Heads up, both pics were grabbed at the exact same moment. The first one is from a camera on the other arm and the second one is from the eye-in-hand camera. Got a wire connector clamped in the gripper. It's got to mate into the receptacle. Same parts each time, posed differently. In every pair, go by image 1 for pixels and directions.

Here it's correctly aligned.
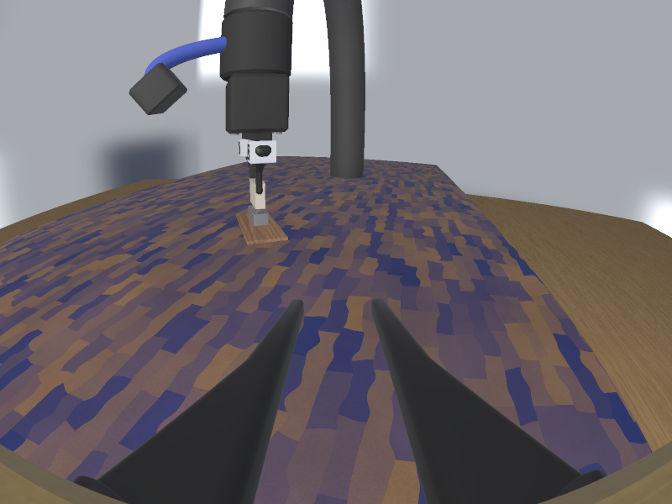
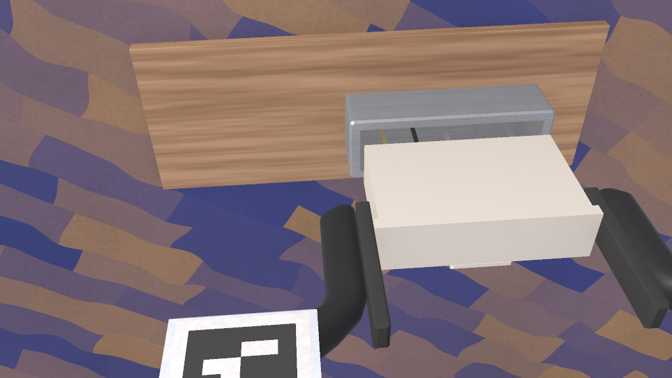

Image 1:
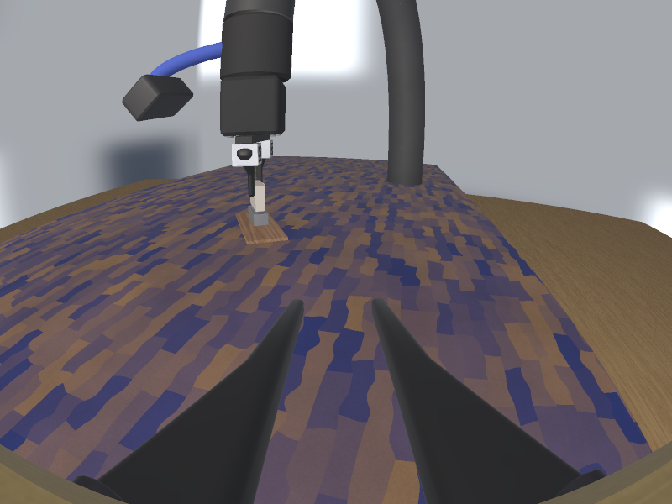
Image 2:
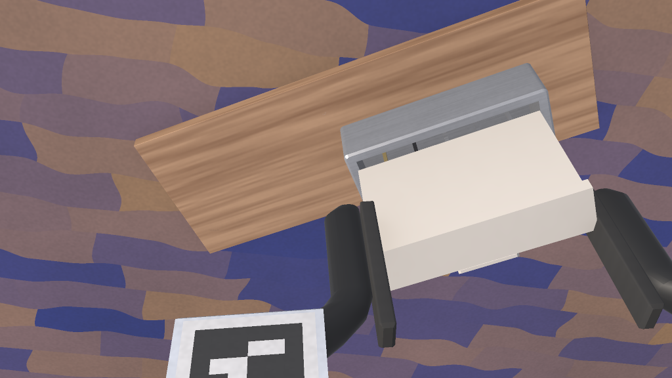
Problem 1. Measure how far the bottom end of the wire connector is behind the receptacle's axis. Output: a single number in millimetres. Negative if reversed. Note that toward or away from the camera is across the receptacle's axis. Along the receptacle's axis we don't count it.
-0.3
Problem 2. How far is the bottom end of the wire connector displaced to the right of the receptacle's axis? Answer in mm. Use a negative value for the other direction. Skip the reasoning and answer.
0.1
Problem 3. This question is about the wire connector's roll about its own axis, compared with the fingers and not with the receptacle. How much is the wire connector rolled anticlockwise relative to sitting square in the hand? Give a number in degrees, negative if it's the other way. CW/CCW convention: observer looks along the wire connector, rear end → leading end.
19
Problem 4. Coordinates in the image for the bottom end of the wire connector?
(257, 207)
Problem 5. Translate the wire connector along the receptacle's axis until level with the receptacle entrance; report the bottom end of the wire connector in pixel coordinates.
(257, 209)
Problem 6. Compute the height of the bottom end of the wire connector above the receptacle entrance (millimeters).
1.9
